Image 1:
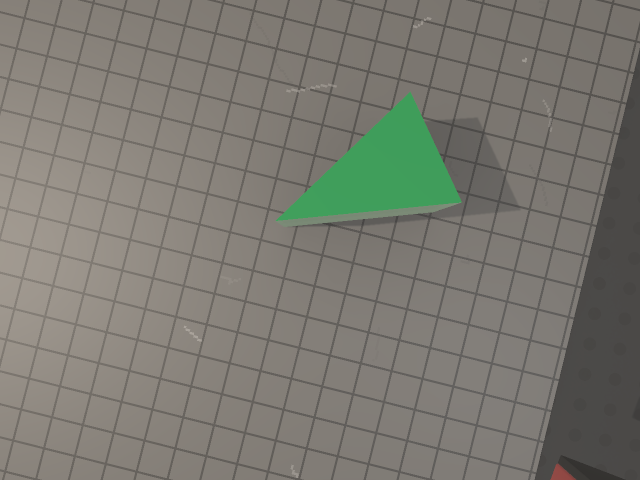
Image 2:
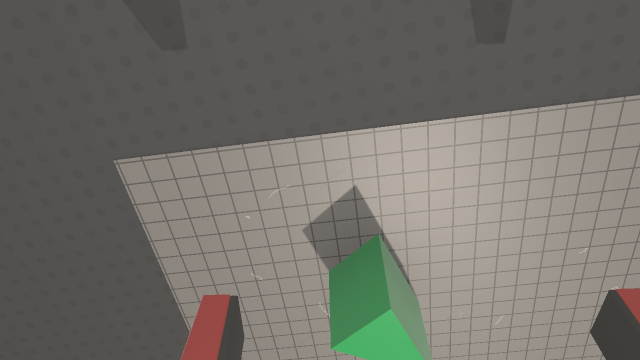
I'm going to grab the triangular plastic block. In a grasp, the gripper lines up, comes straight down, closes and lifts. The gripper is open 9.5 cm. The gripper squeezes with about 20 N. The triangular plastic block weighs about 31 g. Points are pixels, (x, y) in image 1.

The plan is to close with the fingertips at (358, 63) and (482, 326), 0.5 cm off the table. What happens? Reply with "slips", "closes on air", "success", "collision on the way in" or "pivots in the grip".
success
